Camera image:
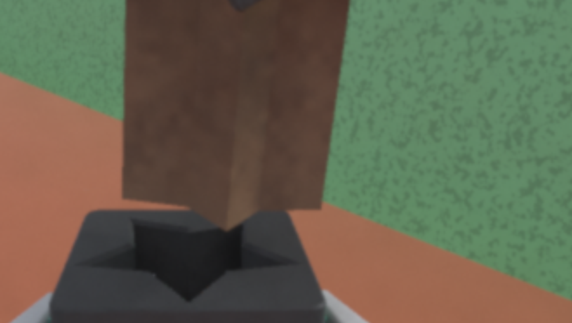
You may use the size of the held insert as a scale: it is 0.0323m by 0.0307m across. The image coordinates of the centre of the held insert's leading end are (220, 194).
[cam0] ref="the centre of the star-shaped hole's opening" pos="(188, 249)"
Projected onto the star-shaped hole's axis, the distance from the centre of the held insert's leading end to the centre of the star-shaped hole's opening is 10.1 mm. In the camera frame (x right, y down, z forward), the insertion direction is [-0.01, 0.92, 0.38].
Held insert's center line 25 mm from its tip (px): (232, 40)
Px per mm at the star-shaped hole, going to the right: 5.7
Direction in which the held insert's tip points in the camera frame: [-0.07, 0.92, 0.38]
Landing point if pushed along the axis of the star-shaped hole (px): (220, 249)
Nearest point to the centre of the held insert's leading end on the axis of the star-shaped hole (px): (188, 194)

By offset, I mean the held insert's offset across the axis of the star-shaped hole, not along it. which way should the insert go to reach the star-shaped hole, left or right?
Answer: left

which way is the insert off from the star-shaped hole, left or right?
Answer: right

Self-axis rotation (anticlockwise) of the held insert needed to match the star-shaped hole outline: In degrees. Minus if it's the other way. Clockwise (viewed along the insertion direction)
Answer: 0.0

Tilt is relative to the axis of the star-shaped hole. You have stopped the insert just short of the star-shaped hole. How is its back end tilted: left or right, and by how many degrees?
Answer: Right, 3.4°

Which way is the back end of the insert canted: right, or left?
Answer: It's canted right.
